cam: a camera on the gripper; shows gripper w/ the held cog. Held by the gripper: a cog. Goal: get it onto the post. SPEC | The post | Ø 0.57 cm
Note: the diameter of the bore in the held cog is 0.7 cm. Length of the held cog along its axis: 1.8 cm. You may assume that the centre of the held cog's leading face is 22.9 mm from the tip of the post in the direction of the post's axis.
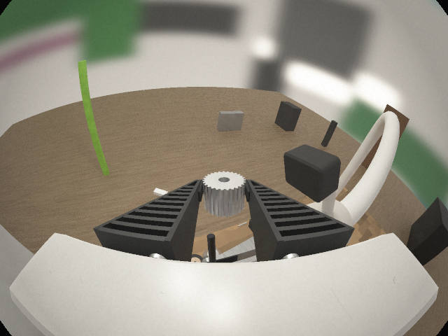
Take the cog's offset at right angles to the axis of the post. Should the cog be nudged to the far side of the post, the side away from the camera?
No
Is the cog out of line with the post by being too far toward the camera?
No
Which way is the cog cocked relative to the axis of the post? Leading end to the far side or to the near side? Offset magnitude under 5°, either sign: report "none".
none
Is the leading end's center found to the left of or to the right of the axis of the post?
Right
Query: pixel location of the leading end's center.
[224, 205]
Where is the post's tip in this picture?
[210, 235]
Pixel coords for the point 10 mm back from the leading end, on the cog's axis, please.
[224, 191]
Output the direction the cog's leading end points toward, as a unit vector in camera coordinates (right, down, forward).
[0.00, 0.93, 0.37]
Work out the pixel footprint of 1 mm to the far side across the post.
1.0
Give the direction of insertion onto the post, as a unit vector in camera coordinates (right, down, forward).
[0.00, 0.93, 0.37]
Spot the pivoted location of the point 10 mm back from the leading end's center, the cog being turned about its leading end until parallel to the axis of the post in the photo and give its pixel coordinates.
[224, 191]
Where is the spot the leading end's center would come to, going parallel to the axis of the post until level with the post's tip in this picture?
[224, 230]
